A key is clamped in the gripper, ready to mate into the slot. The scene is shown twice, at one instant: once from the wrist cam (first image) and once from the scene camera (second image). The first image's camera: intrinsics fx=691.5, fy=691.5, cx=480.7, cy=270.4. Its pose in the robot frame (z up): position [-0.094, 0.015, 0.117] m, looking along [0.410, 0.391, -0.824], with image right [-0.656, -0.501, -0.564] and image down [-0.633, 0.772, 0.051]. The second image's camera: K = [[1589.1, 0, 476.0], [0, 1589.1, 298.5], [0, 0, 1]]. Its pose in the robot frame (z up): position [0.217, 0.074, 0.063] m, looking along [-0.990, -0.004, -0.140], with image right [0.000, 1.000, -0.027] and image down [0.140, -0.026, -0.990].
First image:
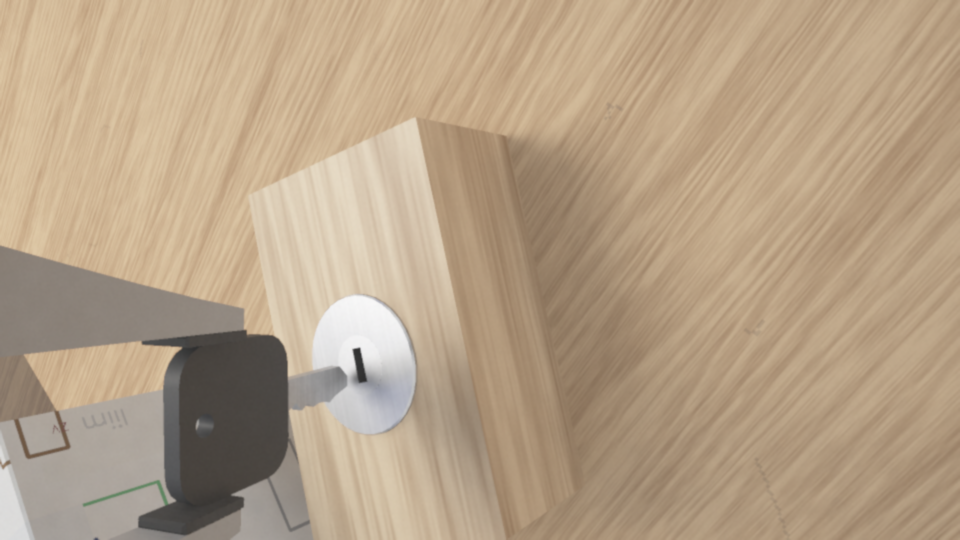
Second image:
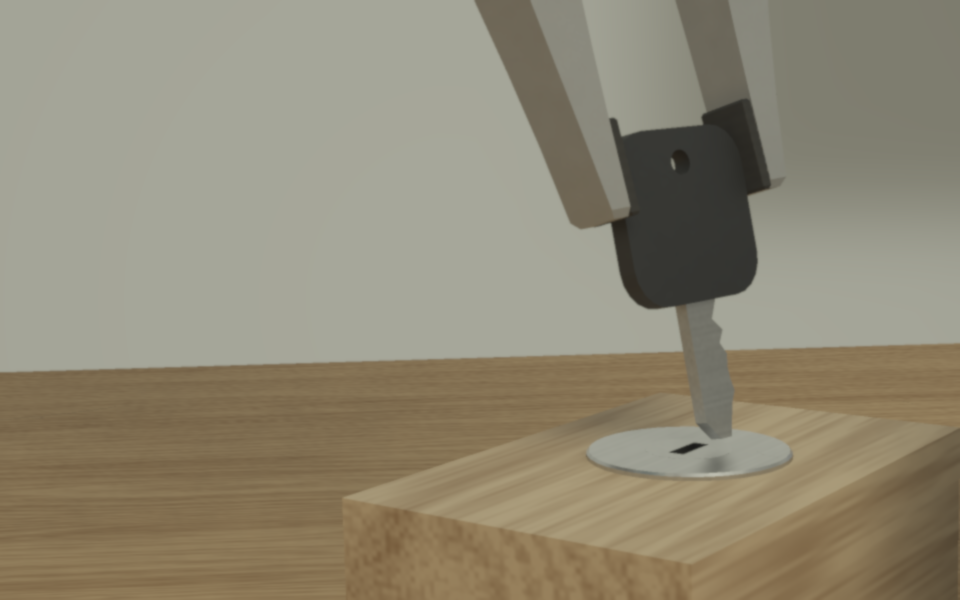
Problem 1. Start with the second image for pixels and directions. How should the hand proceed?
Tilt the key's back end 10 degrees right and 7 degrees closer to the camera, pivoting on its tip. Turn it 14 degrees counterclockwise, as seen from its back end. Shift the key 5.1 mm left. Then slide it straight in.
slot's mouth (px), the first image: [359, 365]
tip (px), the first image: [343, 380]
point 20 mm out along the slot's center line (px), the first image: [289, 381]
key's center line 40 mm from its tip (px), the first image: [211, 420]
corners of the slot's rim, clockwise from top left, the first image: [352, 348], [360, 346], [367, 381], [359, 383]
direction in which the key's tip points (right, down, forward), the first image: [0.38, -0.03, 0.92]
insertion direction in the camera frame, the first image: [0.56, -0.05, 0.82]
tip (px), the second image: [721, 437]
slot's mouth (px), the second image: [688, 448]
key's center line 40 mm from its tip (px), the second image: [676, 184]
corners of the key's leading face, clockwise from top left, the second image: [711, 439], [721, 436], [732, 436], [722, 438]
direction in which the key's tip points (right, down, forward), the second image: [0.17, 0.98, -0.01]
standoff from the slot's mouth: 1.7 mm
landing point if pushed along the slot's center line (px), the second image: [721, 448]
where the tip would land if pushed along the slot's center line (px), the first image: [348, 379]

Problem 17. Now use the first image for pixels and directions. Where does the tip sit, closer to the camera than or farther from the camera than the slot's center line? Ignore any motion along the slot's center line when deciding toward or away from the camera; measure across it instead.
farther

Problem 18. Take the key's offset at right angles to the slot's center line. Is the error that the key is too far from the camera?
Yes
